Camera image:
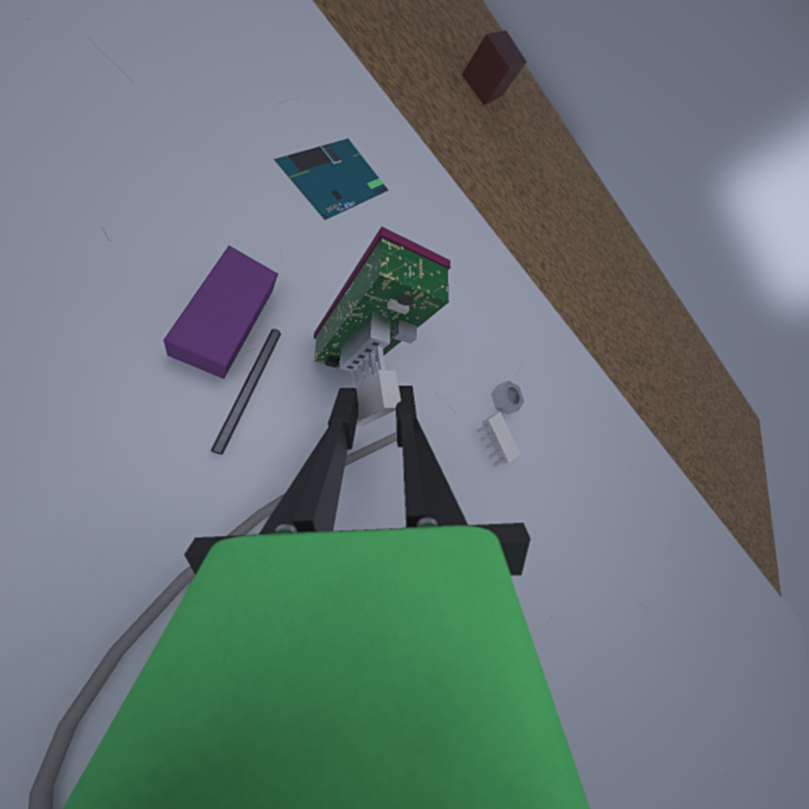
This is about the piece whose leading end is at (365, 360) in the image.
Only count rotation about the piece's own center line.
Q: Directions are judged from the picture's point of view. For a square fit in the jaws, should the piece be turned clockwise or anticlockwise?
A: anticlockwise
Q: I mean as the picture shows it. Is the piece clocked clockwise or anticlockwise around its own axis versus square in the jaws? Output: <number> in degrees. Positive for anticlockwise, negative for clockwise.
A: -30
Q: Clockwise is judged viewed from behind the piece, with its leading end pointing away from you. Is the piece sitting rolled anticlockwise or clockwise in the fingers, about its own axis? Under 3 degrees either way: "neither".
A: clockwise
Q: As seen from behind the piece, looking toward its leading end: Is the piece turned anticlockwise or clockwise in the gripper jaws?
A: clockwise
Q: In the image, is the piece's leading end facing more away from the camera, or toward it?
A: away
